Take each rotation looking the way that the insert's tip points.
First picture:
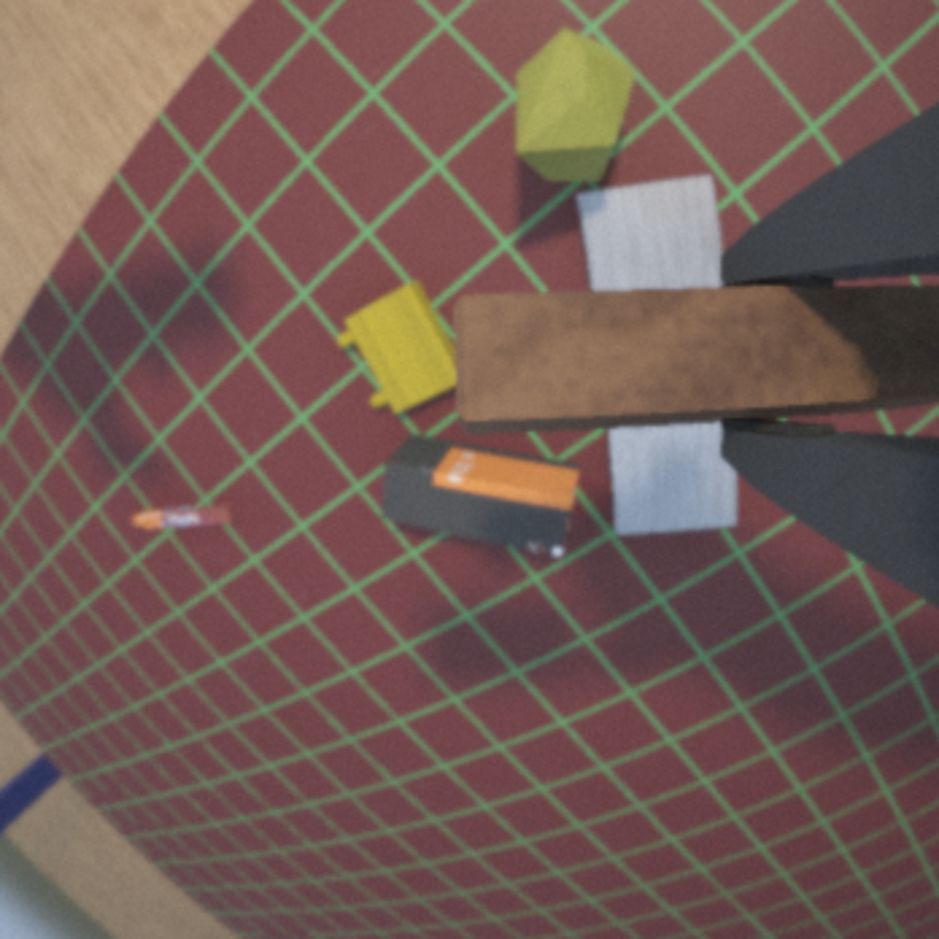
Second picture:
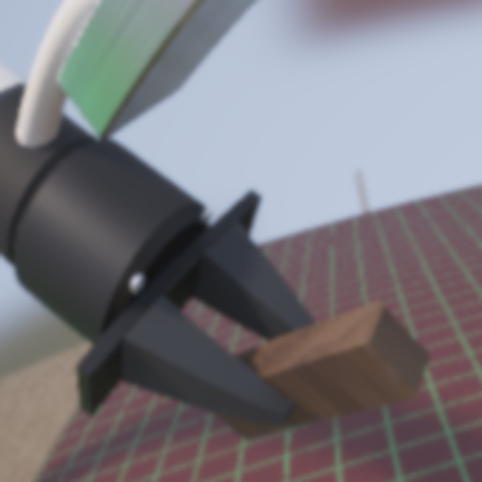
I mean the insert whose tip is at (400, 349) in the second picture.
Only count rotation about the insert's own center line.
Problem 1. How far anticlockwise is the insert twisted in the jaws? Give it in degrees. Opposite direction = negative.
-10.4
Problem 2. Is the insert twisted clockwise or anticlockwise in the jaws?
Clockwise
